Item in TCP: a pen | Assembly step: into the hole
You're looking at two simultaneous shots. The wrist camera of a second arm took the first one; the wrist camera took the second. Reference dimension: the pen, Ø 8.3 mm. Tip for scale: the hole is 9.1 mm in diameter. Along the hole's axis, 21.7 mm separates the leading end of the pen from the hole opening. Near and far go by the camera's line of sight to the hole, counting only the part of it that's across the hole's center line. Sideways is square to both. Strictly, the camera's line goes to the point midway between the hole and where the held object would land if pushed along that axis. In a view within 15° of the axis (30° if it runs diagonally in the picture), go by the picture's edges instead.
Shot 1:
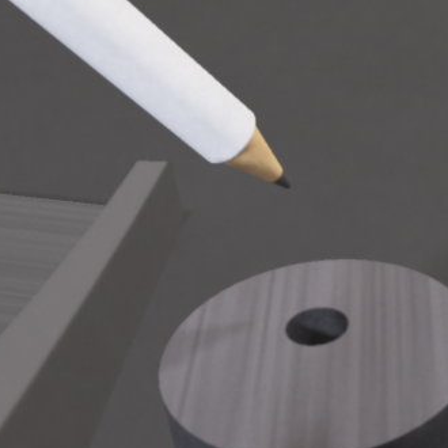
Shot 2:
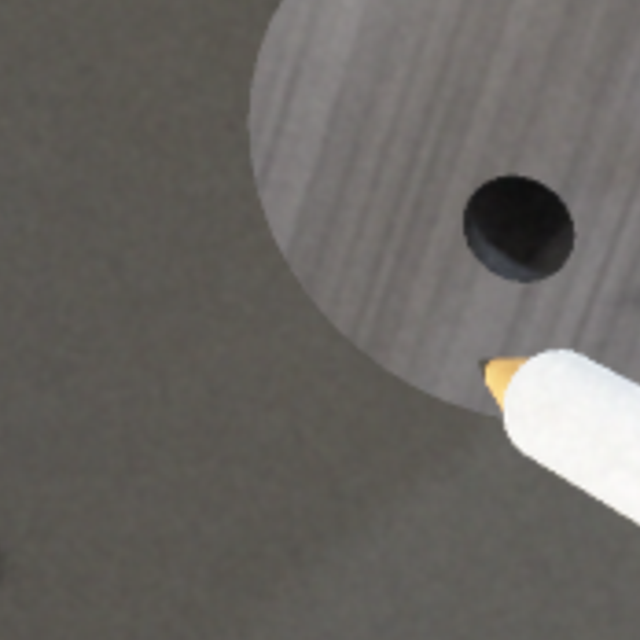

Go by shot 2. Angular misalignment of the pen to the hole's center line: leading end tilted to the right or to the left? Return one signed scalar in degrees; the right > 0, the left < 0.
-29
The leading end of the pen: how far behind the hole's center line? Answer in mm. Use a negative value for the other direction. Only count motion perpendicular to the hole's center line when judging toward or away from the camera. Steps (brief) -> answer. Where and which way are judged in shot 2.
Shot 2: leading end at (482, 363), hole at (519, 229)
Shot 1: leading end at (288, 186), hole at (317, 326)
Let g be the gap along the axis, d the offset away from shot 2's camera, and s the offset to the right in shot 2
s ≈ 1.7 mm
In shot 2 it looks 10.4 mm out along the axis: 0.35 g + 0.94 d - 0.01 s = 10.4
In shot 1 it looks 19.4 mm out along the axis: 0.8 g + 0.58 d + 0.12 s = 19.4
Solving: g = 21.9 mm, d = 2.9 mm
=> 2.9
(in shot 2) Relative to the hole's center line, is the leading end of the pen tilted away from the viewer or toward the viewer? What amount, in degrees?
away, 21°
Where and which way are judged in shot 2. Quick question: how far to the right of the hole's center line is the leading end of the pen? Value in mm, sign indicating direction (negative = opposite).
1.7
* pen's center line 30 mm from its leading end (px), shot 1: (127, 49)
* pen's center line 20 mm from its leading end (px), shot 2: (608, 436)
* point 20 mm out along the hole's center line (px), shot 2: (479, 312)
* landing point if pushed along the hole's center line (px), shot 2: (524, 270)
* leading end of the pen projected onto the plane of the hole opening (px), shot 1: (307, 314)
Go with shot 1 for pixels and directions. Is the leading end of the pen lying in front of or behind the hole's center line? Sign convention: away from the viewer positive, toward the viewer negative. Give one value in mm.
3.3
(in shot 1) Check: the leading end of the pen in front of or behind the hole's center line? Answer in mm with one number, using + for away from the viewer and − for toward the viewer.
3.3
